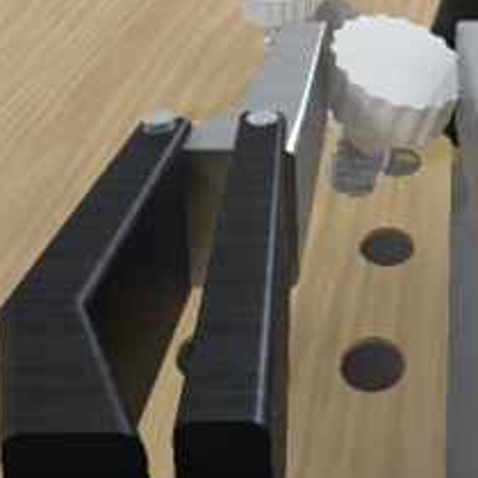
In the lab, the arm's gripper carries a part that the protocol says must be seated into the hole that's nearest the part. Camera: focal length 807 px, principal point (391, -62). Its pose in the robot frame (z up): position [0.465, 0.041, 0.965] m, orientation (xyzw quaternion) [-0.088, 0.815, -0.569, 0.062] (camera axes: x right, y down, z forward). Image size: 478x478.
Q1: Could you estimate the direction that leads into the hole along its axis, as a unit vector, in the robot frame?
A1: [0.00, 0.00, -1.00]

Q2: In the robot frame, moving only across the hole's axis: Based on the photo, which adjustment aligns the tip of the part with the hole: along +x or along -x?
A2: -x

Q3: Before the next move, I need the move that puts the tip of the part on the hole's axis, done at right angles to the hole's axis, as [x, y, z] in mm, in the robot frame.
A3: [-7.7, -1.9, 0.0]

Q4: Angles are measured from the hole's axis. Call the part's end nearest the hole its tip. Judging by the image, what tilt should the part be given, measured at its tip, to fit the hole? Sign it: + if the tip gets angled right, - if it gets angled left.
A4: 17°

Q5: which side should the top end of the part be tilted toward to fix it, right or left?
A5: left

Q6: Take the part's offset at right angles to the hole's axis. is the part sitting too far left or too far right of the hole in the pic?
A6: too far left

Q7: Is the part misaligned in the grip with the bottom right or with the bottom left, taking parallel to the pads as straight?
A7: Left

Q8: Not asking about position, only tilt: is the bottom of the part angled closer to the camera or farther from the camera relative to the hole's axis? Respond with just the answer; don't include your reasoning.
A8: Farther
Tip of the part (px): (351, 178)
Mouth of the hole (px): (386, 246)
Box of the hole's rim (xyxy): [359, 227, 414, 266]
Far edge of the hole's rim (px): (386, 227)
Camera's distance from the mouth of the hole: 20.2 cm
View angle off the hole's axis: 49°
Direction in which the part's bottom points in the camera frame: [-0.30, 0.83, 0.48]
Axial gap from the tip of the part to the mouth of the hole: 19.0 mm
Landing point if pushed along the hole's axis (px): (353, 246)
